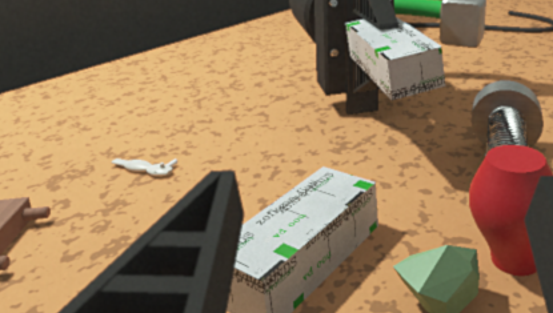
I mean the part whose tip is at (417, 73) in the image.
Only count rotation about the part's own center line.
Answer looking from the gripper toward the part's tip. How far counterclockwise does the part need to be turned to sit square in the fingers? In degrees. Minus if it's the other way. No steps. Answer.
8
